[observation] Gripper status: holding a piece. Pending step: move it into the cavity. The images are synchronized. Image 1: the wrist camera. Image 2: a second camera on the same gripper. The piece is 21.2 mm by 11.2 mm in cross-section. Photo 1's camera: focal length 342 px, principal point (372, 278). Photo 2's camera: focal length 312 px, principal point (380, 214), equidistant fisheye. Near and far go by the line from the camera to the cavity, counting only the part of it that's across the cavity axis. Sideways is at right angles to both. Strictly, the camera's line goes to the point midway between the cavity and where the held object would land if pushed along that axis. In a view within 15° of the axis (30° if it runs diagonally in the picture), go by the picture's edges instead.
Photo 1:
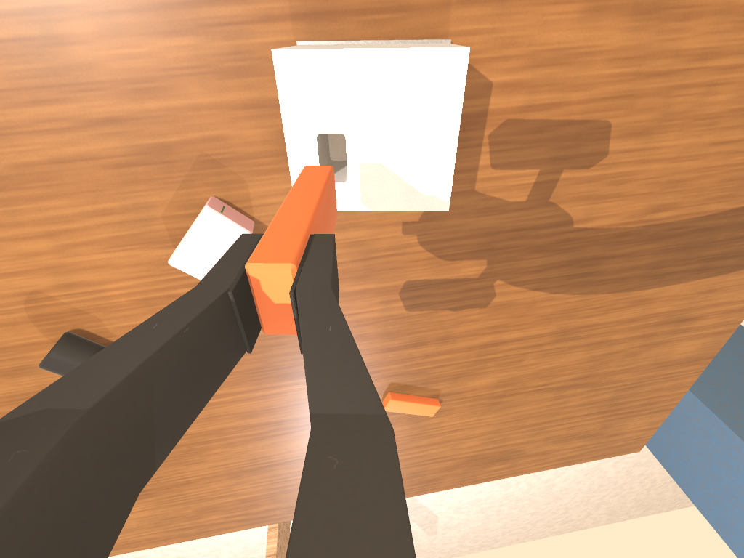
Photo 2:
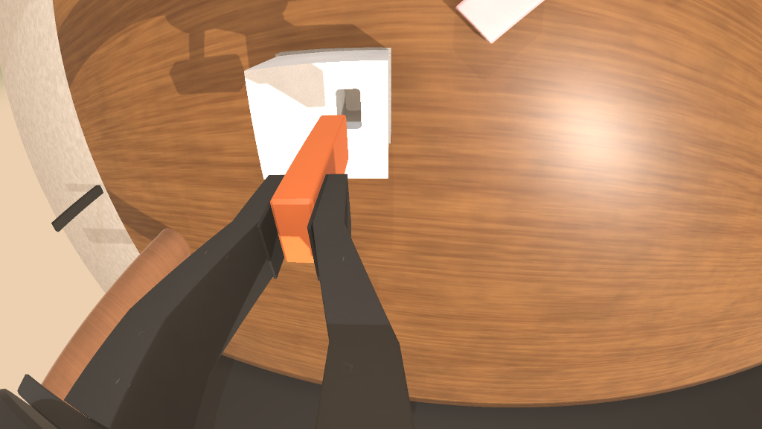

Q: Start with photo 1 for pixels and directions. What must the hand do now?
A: It's lined up and straight, so slide it straight in.
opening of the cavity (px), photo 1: (332, 159)
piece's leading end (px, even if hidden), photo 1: (321, 192)
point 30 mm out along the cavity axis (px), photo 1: (324, 180)
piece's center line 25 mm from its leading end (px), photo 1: (310, 221)
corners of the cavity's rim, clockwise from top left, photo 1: (316, 133), (345, 133), (347, 182), (321, 182)
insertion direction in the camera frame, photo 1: [0.03, -0.58, 0.81]
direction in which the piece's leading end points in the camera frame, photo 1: [0.03, -0.59, 0.81]
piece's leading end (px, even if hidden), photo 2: (334, 137)
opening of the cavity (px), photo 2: (348, 109)
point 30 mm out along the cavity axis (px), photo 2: (341, 127)
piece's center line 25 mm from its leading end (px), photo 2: (324, 162)
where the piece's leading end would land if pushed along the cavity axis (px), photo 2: (347, 109)
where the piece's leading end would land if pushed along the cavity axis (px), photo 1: (334, 158)

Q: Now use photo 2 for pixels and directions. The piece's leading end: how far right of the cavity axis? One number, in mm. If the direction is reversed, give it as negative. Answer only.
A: -0.8

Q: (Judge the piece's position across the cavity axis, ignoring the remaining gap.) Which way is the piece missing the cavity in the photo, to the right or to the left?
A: It's missing it to the left.
